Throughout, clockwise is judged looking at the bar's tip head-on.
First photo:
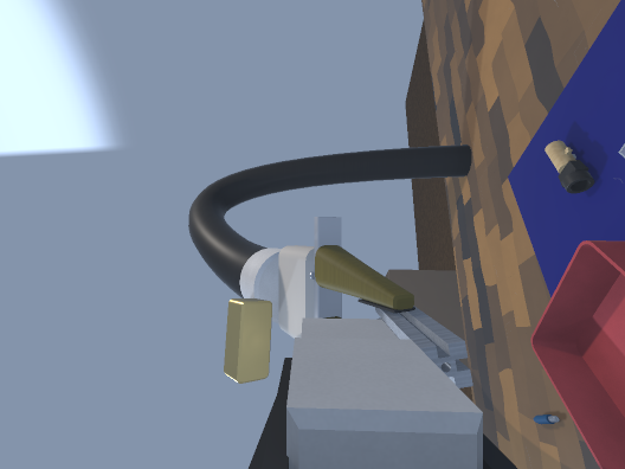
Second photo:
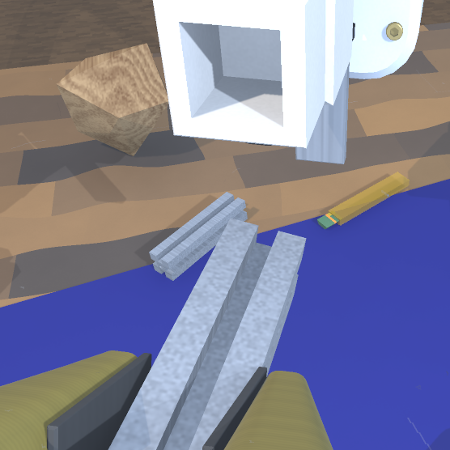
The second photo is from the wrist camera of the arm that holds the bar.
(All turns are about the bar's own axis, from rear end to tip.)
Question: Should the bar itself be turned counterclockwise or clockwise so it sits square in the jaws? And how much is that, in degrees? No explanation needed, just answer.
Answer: 10 degrees clockwise
